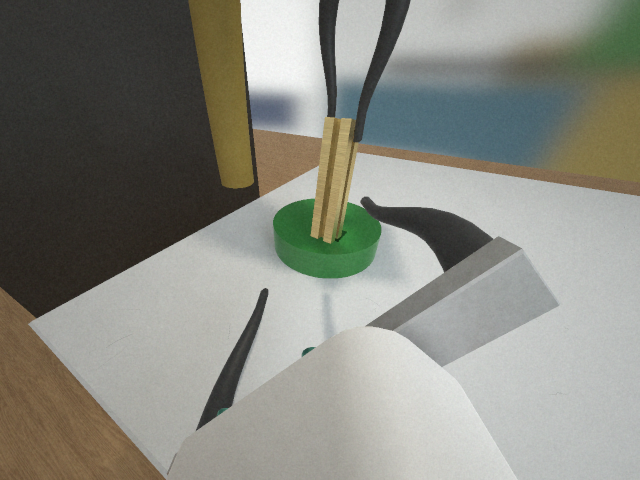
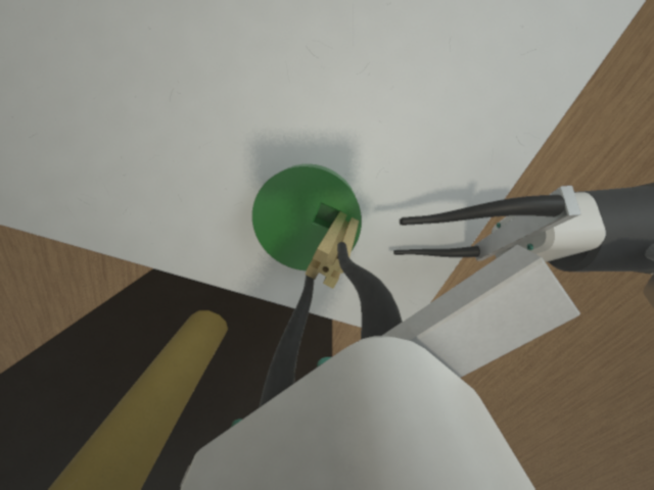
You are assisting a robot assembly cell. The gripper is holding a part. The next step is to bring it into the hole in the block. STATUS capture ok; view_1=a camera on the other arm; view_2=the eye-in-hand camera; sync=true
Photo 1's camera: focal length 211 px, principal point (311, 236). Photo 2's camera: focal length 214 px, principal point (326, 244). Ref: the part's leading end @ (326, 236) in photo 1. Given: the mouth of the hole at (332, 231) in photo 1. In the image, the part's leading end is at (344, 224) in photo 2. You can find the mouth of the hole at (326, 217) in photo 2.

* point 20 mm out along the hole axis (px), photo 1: (334, 213)
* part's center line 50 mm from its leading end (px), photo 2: (336, 243)
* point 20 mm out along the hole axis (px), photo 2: (326, 224)
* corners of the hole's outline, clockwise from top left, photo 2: (321, 203), (340, 212), (332, 230), (313, 222)
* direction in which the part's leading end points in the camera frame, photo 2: [0.20, -0.38, 0.90]
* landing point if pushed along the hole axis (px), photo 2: (344, 222)
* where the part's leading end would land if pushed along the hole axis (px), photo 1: (325, 241)
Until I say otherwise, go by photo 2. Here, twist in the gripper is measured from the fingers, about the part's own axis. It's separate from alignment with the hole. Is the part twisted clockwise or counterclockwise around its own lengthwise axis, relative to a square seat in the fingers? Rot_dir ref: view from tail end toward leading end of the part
counterclockwise
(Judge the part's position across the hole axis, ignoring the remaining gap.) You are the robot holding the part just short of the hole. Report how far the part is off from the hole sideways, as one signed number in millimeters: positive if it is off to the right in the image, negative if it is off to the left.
+17.8 mm
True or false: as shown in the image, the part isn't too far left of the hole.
True
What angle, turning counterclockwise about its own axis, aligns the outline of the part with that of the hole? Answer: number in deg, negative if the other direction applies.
1
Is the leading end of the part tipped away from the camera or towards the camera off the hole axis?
away
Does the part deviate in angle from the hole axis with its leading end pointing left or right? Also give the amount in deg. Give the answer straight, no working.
right, 10°
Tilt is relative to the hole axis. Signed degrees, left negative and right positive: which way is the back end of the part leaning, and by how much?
-10°
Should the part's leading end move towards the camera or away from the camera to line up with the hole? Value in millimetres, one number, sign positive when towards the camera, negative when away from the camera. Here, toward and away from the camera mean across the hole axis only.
5.9
